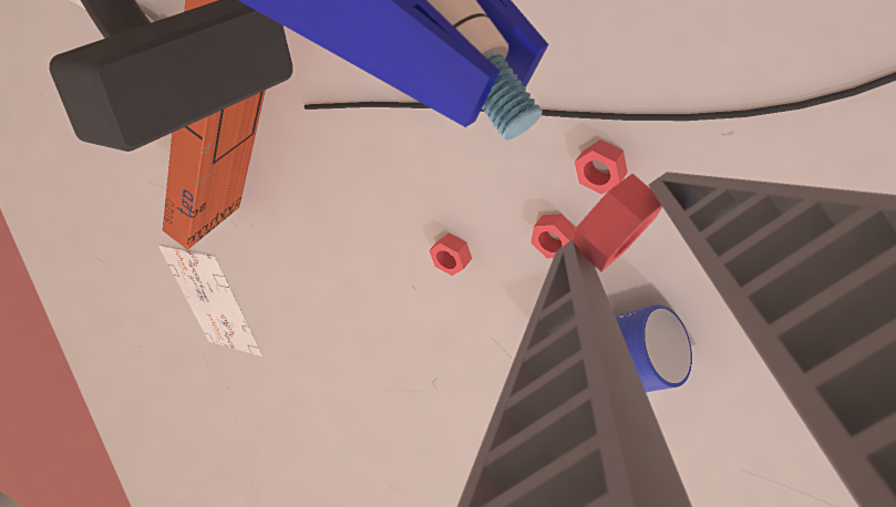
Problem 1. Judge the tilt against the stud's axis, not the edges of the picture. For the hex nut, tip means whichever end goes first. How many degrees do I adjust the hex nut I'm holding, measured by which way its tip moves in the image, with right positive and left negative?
12°
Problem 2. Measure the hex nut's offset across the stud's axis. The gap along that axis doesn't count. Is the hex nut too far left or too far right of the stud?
right
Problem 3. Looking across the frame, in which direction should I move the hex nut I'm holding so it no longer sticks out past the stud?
To the left.
